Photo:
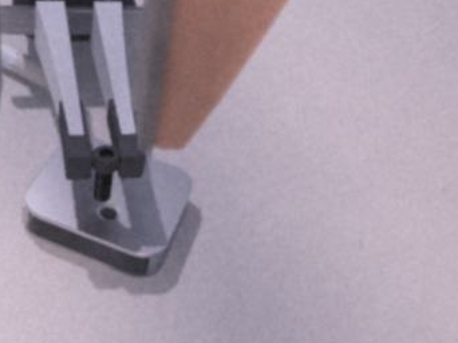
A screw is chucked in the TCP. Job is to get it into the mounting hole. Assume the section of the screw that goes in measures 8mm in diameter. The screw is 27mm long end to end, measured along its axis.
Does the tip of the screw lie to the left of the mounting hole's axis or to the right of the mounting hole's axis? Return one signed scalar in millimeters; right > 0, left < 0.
-4.0
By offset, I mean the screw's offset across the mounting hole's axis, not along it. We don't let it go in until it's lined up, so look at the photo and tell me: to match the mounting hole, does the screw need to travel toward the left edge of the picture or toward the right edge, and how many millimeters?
Toward the right edge, 4.0 mm
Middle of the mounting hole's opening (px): (108, 211)
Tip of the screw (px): (102, 196)
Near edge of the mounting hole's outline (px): (108, 218)
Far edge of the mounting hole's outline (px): (109, 205)
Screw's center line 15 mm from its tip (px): (104, 173)
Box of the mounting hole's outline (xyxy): [100, 205, 117, 218]
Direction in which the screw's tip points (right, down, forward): [-0.06, 0.76, 0.65]
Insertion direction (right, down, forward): [-0.08, 0.77, 0.63]
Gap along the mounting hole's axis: 9.1 mm
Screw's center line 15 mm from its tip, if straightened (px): (105, 172)
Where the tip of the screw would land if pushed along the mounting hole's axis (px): (100, 209)
